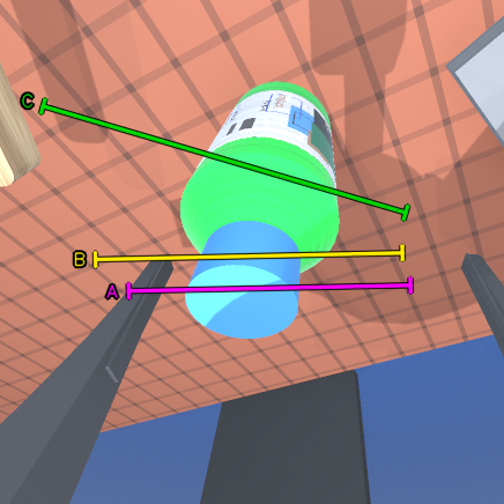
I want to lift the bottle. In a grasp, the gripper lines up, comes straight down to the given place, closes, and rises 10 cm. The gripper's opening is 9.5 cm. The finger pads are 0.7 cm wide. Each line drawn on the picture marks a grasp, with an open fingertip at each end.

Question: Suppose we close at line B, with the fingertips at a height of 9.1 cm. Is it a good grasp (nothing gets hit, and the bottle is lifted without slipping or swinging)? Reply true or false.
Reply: true
